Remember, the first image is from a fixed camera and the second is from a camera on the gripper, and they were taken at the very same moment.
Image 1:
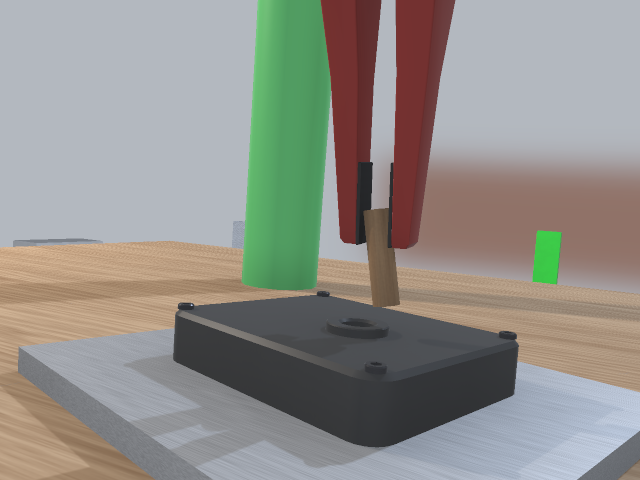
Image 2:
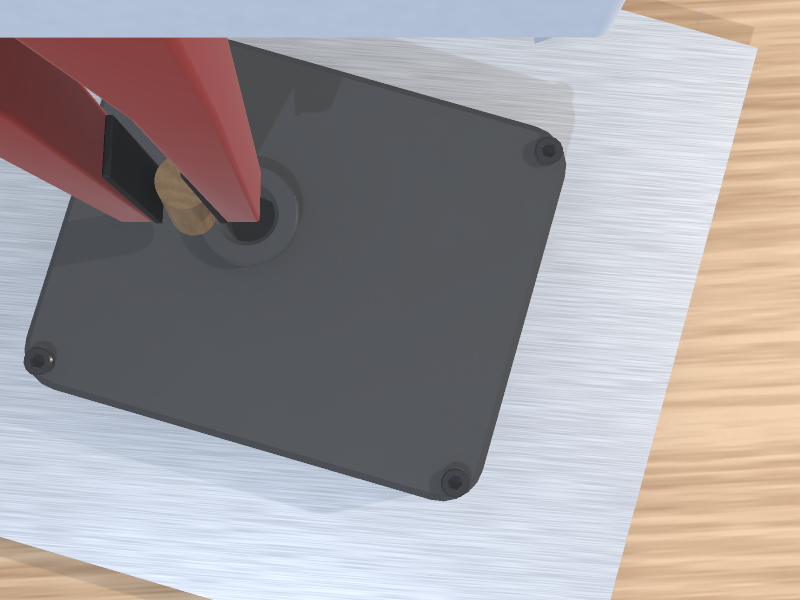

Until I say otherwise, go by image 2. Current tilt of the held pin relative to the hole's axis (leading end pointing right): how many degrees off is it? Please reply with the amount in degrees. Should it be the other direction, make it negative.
-11
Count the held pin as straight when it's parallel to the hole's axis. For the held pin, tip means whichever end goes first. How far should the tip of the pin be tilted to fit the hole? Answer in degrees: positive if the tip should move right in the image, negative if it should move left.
+11°
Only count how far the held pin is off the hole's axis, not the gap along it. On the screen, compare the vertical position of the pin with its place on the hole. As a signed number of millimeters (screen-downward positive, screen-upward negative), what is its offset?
+1.2 mm
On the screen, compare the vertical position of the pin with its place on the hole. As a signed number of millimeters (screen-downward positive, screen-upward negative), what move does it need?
-1.2 mm
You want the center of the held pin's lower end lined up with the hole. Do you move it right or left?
right
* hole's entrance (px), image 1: (357, 322)
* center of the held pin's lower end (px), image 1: (386, 305)
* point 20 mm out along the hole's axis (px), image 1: (361, 266)
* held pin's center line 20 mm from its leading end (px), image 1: (380, 248)
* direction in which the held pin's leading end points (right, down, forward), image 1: [0.10, 0.99, -0.03]
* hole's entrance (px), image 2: (246, 213)
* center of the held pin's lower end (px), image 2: (193, 213)
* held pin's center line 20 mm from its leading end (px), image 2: (187, 196)
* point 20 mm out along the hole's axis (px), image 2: (228, 196)
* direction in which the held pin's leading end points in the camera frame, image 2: [-0.19, 0.06, 0.98]
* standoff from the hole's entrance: 7.4 mm
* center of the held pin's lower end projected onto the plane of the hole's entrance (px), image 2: (202, 218)
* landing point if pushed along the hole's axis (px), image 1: (384, 326)
